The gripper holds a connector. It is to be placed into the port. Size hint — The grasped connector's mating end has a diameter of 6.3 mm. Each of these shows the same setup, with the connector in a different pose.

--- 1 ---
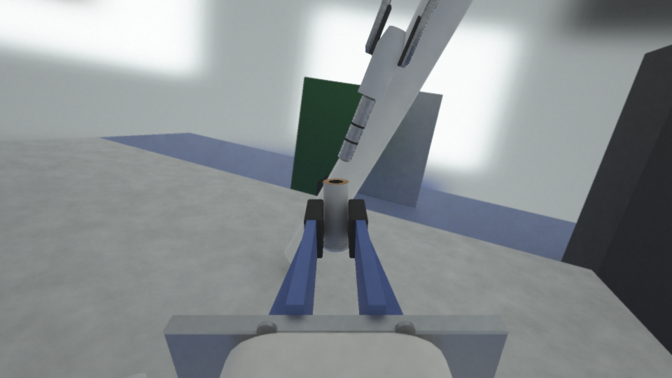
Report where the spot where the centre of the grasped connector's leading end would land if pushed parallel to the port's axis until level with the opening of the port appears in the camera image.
(343, 183)

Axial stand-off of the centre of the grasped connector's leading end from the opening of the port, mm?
11.2 mm

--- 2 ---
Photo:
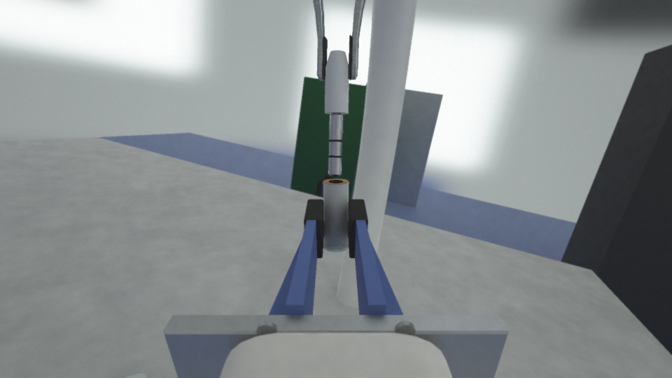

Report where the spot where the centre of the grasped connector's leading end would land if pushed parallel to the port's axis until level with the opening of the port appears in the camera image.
(334, 179)

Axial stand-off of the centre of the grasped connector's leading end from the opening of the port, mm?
2.0 mm

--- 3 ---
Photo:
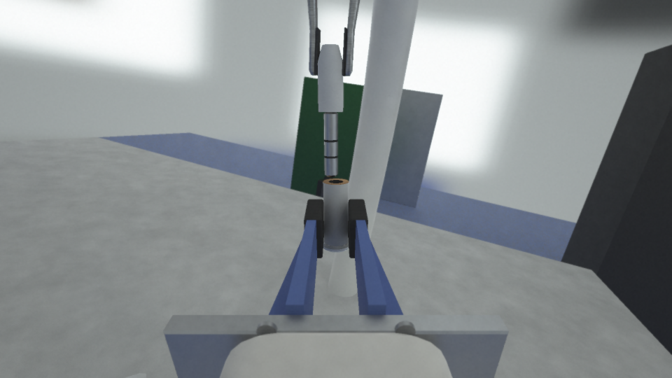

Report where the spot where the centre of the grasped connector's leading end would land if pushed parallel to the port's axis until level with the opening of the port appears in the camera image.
(331, 181)

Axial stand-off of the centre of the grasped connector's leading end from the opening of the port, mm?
2.7 mm
